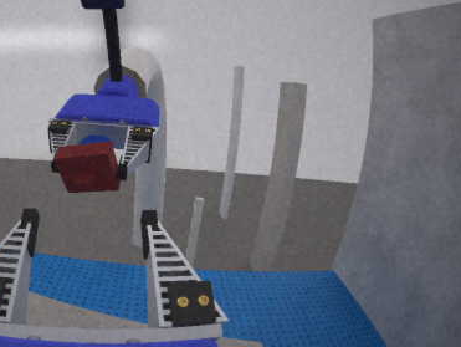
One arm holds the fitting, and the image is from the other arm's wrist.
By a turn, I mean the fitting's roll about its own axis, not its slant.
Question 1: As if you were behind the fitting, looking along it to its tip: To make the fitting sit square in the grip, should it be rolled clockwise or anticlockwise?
anticlockwise
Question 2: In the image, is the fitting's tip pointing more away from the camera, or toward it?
toward
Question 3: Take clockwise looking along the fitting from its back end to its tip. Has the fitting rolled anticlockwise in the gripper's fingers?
no
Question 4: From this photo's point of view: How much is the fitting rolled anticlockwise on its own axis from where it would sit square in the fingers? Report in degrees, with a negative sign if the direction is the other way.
14
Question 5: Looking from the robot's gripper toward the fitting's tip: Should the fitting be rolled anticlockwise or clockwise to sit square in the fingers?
anticlockwise
